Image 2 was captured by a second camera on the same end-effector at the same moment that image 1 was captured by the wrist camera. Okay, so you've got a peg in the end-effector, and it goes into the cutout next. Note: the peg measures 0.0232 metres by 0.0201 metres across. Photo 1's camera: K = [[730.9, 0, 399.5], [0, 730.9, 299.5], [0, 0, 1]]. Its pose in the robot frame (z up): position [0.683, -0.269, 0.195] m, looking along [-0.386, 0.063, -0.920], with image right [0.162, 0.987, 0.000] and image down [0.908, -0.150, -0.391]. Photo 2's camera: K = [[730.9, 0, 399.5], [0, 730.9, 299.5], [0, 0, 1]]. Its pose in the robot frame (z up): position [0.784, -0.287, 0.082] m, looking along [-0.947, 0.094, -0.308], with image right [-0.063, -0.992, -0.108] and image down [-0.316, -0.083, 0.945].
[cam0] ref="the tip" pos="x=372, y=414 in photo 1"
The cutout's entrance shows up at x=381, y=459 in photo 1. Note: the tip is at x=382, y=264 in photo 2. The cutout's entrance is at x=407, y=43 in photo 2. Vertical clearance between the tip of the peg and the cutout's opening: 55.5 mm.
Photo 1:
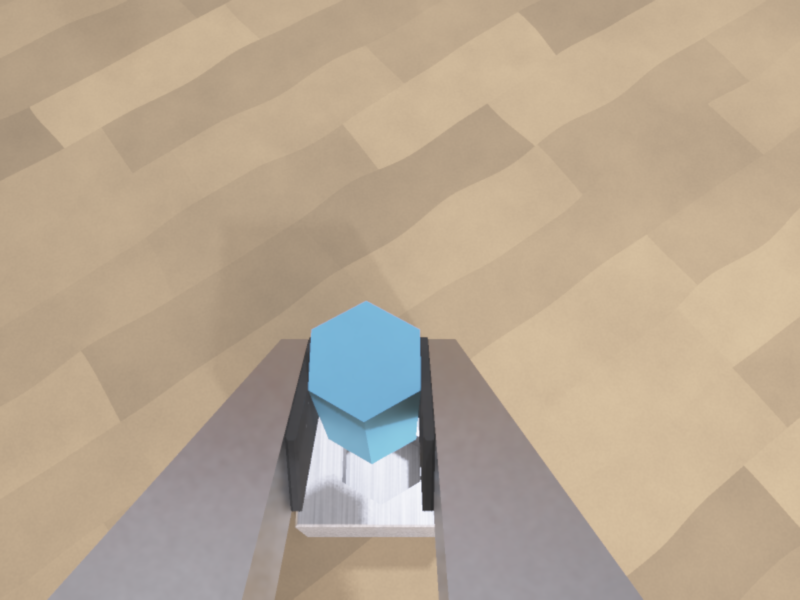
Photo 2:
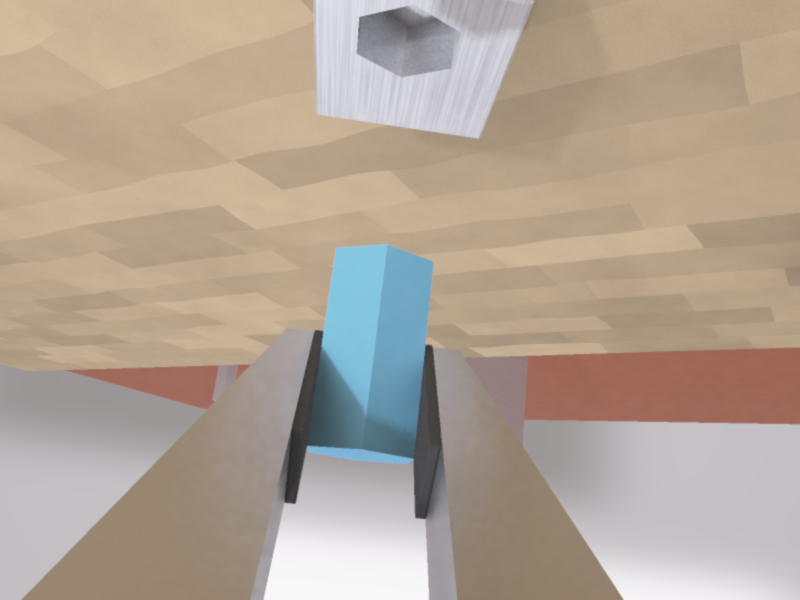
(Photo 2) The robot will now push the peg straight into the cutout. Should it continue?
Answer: Yes. It's lined up and straight, so push it straight in.
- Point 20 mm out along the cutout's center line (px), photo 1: x=379, y=445
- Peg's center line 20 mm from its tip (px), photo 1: x=369, y=389
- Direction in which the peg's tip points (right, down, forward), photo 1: [0.00, 0.39, 0.92]
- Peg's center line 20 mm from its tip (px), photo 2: x=371, y=356
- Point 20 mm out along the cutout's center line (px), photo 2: x=397, y=117
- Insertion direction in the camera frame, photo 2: [0.11, -0.95, 0.31]
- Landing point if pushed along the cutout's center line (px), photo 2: x=410, y=43
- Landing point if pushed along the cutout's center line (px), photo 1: x=378, y=459

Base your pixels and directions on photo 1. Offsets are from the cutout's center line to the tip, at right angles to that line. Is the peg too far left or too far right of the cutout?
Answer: left

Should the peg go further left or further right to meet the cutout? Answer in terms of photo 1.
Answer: right
